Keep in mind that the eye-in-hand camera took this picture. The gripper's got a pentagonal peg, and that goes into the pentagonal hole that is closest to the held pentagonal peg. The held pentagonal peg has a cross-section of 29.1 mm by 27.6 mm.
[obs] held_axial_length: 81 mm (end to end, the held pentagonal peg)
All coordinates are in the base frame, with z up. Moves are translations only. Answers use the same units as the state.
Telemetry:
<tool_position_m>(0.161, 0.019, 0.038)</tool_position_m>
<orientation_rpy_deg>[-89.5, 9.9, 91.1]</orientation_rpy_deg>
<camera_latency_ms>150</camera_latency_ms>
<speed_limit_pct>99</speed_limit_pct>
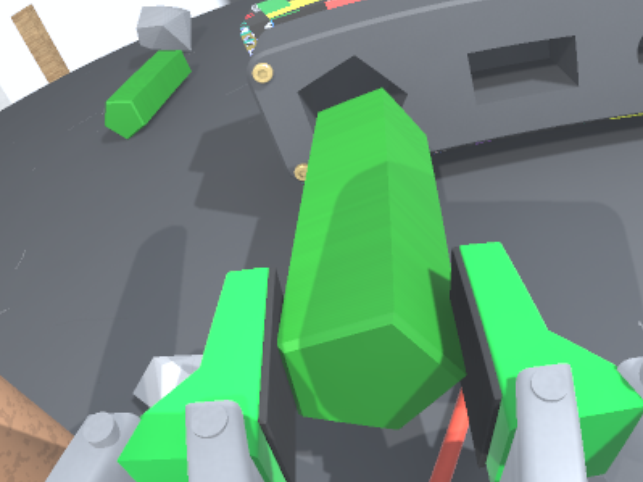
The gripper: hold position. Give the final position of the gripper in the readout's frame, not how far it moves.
(0.161, 0.019, 0.038)
